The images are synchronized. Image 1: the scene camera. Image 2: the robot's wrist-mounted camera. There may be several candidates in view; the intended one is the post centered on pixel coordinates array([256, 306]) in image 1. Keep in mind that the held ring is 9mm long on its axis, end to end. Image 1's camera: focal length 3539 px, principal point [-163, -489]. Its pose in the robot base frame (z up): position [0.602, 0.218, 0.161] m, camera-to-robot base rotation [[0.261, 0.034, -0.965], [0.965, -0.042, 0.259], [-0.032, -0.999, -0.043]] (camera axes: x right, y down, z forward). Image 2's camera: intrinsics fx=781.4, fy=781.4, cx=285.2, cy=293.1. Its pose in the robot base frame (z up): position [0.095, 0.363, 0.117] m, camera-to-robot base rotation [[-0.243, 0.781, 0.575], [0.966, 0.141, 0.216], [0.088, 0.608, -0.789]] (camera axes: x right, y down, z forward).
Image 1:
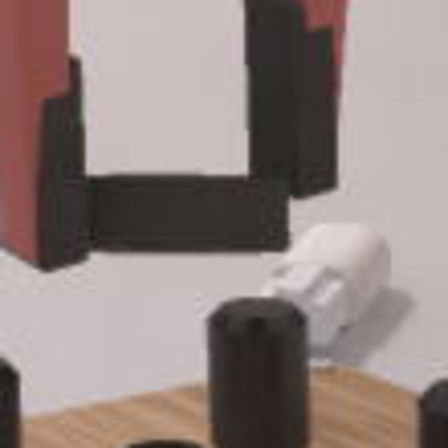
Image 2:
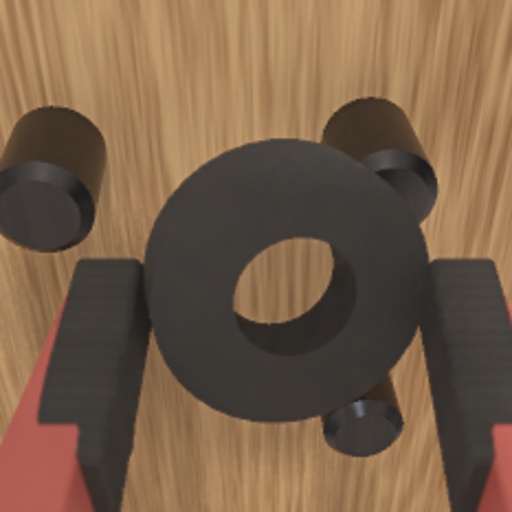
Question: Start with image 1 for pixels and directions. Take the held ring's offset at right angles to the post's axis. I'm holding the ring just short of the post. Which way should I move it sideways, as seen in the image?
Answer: Right.
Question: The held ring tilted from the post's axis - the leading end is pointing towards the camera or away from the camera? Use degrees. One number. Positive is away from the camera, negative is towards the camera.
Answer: -17
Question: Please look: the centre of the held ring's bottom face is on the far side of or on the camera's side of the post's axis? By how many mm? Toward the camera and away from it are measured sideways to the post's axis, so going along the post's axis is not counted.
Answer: 11.4 mm to the camera's side
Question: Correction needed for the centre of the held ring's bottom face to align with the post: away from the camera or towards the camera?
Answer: away
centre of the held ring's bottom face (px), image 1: [166, 249]
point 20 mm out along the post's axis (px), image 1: [252, 165]
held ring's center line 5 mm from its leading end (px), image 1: [166, 212]
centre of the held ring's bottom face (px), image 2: [276, 270]
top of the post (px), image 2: [389, 202]
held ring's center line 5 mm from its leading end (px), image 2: [287, 285]
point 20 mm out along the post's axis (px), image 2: [422, 290]
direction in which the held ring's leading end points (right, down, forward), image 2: [-0.26, -0.39, 0.88]
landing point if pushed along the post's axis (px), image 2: [270, 223]
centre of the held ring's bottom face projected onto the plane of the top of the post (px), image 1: [169, 329]
